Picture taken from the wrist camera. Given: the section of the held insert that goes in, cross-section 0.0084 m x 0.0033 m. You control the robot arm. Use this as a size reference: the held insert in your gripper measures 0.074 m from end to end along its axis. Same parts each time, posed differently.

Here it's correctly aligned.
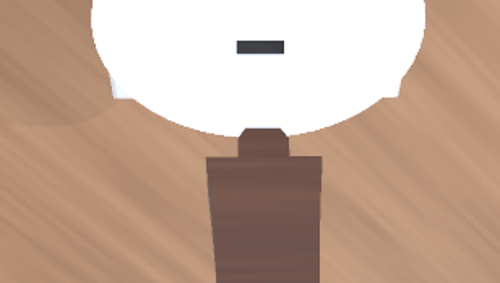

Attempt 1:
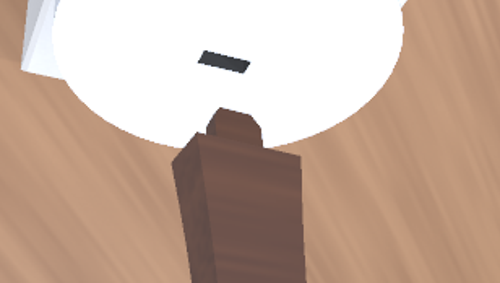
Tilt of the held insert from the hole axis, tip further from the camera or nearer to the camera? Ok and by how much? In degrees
Nearer, 2 degrees

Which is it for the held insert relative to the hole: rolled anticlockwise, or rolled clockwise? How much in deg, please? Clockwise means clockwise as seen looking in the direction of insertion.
Clockwise, 6 degrees

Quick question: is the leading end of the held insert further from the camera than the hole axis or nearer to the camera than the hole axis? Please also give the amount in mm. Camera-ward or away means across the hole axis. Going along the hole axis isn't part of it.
Nearer, 2 mm

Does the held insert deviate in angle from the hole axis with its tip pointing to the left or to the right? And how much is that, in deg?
Left, 2 degrees
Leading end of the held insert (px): [232, 114]

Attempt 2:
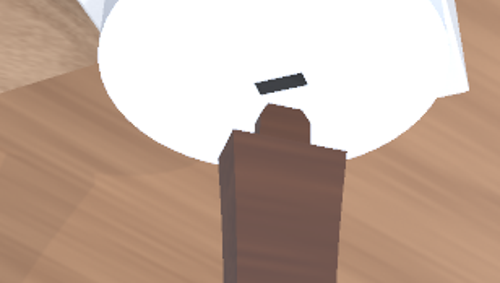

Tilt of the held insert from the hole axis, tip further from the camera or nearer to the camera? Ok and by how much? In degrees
Nearer, 3 degrees

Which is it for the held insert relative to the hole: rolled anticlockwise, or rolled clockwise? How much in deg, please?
Clockwise, 36 degrees

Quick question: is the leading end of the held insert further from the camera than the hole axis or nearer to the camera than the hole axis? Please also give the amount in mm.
Nearer, 4 mm

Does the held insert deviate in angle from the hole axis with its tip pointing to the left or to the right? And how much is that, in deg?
Right, 2 degrees
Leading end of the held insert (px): [282, 110]

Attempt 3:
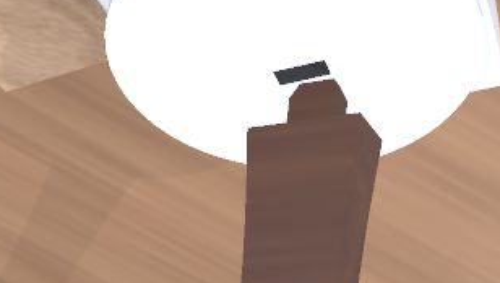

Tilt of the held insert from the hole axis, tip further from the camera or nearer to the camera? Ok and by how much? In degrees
Nearer, 10 degrees

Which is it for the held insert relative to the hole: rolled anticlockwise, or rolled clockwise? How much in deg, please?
Anticlockwise, 5 degrees

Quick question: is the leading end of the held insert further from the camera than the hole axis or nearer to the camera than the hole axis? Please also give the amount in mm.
Nearer, 1 mm

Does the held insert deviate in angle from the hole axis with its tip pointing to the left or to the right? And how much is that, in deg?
Right, 5 degrees
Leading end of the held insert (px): [319, 84]
